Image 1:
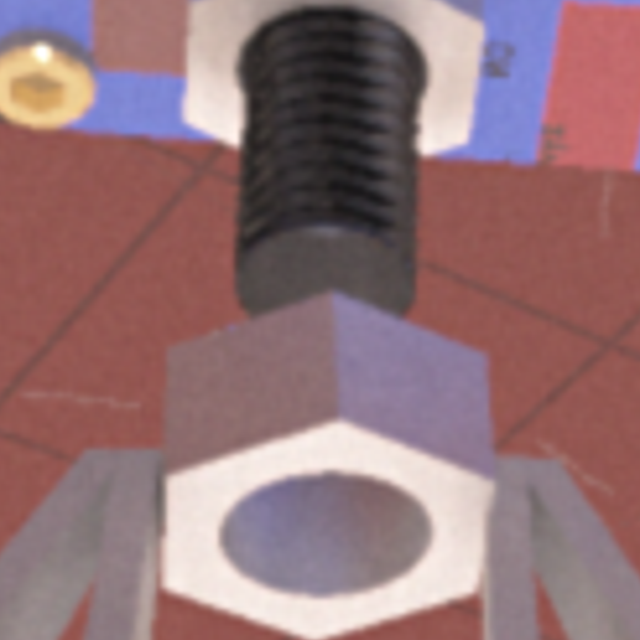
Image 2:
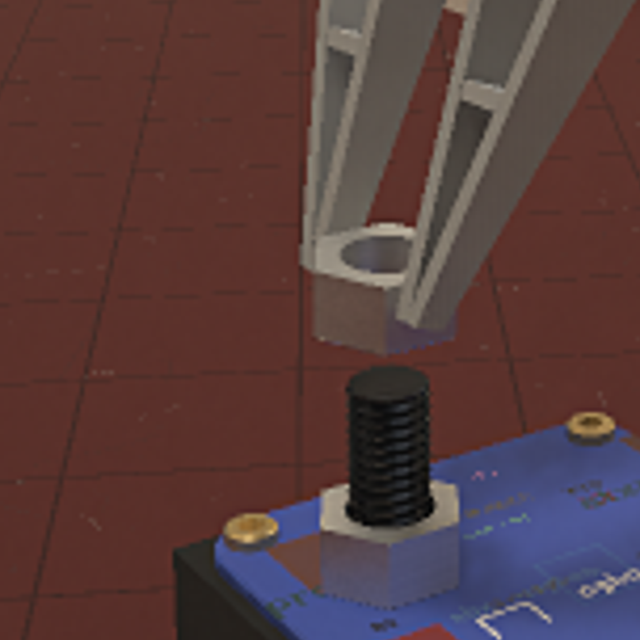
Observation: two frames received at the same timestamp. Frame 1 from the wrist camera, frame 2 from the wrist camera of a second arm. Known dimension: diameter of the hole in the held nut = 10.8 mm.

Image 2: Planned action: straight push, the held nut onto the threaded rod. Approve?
No. Swing the held nut's back end 2.8° away from the viewer, pivoting on its leading end. Then push it straight on.
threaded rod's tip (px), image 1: (324, 291)
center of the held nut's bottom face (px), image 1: (321, 404)
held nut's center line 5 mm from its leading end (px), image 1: (324, 480)
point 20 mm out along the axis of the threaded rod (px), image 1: (314, 598)
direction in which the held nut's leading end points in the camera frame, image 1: [-0.06, -0.82, 0.56]
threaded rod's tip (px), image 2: (388, 381)
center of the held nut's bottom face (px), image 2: (385, 322)
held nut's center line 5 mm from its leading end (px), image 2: (386, 282)
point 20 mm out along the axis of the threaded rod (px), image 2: (386, 218)
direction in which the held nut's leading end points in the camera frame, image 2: [-0.05, 0.96, 0.26]
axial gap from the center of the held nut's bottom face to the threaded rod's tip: 0.007 m
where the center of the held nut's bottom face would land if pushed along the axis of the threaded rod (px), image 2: (386, 381)
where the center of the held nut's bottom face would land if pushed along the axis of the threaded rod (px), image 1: (324, 295)
